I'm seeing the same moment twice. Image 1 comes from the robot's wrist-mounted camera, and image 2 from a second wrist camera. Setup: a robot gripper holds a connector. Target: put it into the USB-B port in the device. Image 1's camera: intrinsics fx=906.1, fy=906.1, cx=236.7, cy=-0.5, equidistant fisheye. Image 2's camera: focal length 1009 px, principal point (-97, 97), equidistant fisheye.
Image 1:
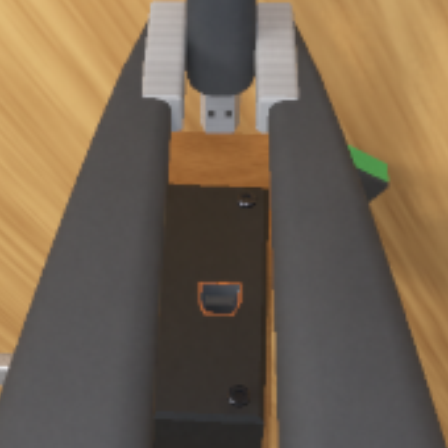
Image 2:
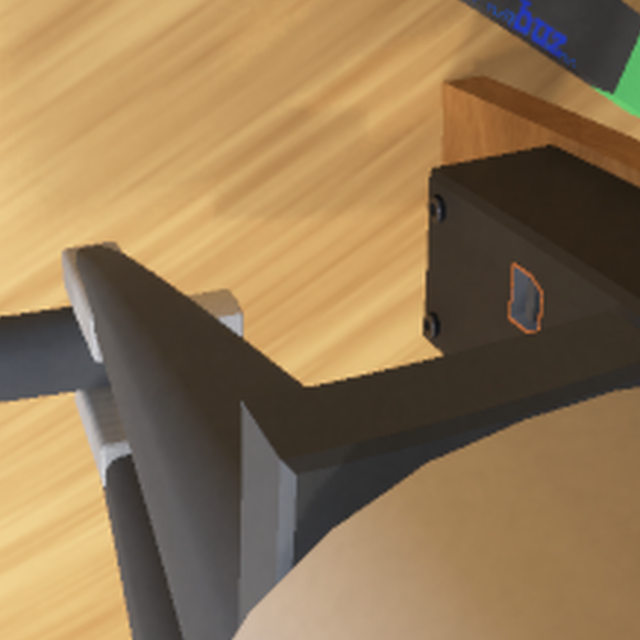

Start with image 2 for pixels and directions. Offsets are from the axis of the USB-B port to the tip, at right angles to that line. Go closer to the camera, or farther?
Closer.
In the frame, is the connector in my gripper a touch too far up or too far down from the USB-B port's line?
up
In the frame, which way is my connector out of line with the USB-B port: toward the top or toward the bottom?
top
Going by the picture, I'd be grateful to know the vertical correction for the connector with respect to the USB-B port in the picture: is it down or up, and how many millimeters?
Down, 6.6 mm
